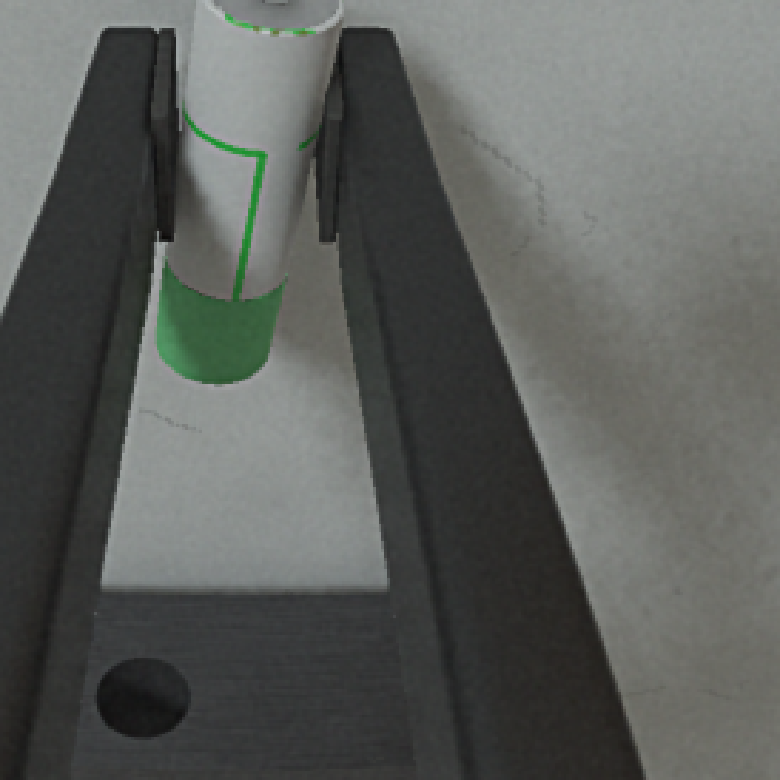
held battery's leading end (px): (212, 342)
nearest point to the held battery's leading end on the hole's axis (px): (107, 367)
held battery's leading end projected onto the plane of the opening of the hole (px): (215, 676)
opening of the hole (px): (143, 697)

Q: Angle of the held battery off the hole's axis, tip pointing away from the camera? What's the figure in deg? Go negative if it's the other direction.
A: +3

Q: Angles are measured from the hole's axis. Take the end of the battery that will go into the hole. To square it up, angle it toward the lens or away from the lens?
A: Toward the lens
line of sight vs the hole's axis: 28 degrees
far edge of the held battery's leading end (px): (208, 301)

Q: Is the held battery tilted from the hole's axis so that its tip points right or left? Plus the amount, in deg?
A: left, 7 degrees
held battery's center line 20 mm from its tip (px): (233, 222)
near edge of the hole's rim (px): (144, 738)
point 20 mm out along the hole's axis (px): (136, 641)

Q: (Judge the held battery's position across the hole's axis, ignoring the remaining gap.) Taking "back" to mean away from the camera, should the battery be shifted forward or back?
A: forward

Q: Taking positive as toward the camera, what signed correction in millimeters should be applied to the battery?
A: +3.4 mm
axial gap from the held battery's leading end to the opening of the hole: 85.7 mm
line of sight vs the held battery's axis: 43 degrees
